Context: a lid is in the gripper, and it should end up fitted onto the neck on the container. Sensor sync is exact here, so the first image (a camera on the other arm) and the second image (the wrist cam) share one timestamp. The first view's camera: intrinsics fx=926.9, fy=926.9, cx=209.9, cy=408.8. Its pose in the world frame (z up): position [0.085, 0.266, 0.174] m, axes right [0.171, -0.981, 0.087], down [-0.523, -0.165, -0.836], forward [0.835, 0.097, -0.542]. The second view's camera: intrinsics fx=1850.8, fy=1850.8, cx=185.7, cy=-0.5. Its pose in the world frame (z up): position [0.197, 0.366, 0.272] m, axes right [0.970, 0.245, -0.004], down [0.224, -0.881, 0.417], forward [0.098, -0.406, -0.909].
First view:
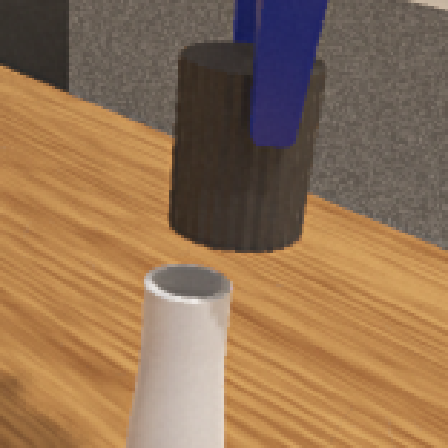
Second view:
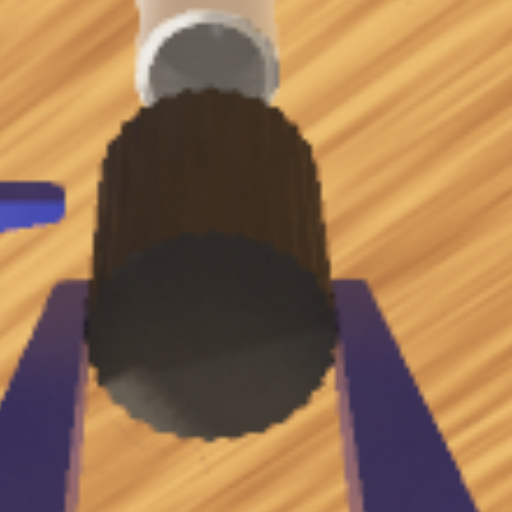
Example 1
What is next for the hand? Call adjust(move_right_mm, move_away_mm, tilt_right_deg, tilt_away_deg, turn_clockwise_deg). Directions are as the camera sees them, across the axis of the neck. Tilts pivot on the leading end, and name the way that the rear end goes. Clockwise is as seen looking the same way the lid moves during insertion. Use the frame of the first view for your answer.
adjust(-6.5, -0.8, 0, 0, 0)
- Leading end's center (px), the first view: [235, 225]
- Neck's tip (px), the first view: [188, 281]
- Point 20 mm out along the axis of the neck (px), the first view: [198, 157]
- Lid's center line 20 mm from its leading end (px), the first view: [249, 93]
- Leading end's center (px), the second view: [209, 185]
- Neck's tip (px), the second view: [208, 76]
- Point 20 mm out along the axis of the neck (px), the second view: [209, 180]
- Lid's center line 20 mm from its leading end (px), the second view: [210, 306]
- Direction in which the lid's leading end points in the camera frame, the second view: [0.00, -0.42, 0.91]
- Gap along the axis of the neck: 9.7 mm
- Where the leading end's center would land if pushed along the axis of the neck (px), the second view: [208, 135]
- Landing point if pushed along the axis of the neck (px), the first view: [229, 283]
